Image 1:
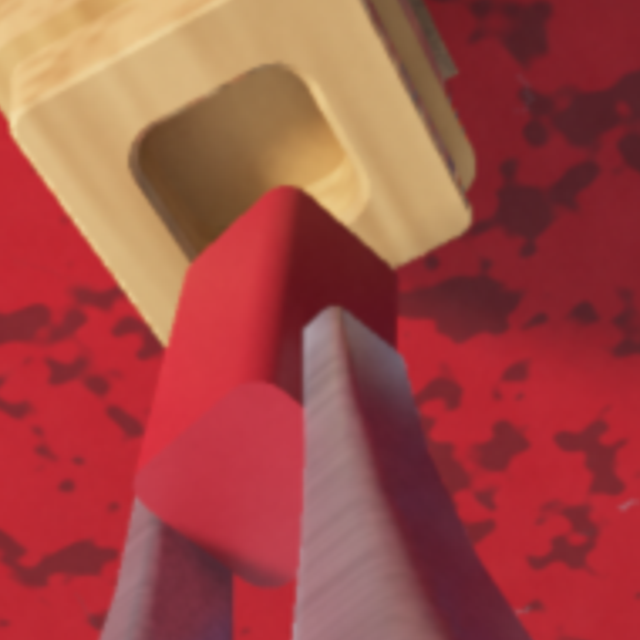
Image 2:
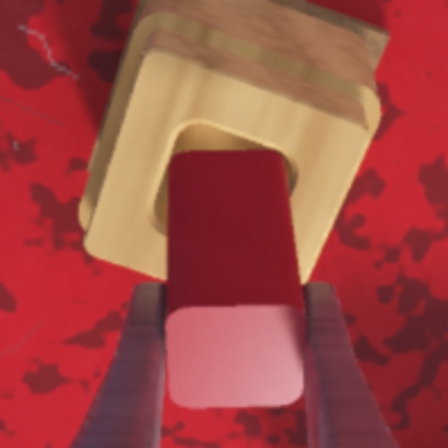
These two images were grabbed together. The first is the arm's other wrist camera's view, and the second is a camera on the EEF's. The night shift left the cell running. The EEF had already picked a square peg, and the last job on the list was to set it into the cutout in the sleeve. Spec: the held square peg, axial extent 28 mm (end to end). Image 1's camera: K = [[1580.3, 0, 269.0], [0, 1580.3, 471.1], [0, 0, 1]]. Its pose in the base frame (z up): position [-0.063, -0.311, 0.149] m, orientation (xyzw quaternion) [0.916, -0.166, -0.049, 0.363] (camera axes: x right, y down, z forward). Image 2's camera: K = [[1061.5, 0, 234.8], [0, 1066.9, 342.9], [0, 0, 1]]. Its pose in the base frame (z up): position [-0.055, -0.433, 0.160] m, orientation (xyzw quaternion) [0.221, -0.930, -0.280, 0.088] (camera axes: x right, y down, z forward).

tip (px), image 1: (291, 283)
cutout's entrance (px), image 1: (250, 176)
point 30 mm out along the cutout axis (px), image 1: (292, 391)
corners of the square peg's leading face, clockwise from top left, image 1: (171, 282), (287, 173), (411, 284), (294, 383)
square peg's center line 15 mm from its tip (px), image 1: (276, 386)
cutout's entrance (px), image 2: (221, 192)
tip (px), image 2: (226, 199)
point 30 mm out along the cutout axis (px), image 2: (206, 310)
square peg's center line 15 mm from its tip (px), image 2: (231, 279)
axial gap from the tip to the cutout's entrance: 11.0 mm
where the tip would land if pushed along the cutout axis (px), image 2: (230, 163)
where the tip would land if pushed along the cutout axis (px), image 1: (276, 212)
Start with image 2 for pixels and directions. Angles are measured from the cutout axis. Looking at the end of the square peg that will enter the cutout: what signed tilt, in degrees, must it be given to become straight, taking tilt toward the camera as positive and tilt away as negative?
-9.7°
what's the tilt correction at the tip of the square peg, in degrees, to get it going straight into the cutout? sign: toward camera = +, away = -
-9.7°
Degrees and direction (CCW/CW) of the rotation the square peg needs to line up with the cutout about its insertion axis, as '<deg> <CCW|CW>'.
19.7 CW
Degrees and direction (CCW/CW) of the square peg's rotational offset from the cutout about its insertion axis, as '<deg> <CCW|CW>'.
19.7 CCW
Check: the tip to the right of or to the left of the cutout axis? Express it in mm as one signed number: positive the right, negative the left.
0.7
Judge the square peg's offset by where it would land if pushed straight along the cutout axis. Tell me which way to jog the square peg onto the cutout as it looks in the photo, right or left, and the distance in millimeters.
Left, 0.7 millimeters
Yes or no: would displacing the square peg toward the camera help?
No
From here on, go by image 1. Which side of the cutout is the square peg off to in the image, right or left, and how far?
Right, 1.5 mm
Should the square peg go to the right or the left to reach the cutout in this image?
The left
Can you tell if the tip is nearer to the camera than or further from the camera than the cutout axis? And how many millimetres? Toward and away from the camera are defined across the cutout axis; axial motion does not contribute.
4.0 mm further
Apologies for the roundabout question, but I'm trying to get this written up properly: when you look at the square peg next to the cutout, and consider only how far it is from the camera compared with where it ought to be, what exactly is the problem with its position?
It's too far from the camera
